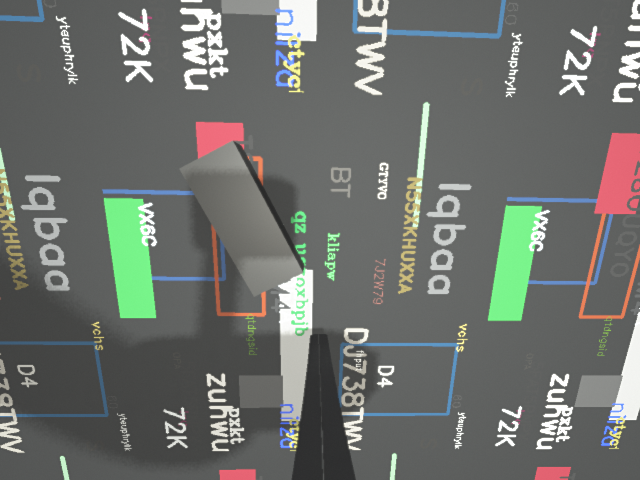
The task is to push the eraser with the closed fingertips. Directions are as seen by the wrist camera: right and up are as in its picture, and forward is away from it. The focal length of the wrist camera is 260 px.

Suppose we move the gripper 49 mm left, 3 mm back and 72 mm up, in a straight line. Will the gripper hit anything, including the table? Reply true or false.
true

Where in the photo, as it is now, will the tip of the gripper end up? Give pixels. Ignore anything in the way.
(195, 164)

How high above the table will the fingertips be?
-6 mm

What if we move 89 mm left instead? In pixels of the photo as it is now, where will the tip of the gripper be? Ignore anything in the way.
(102, 340)

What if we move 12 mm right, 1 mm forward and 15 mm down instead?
(346, 375)
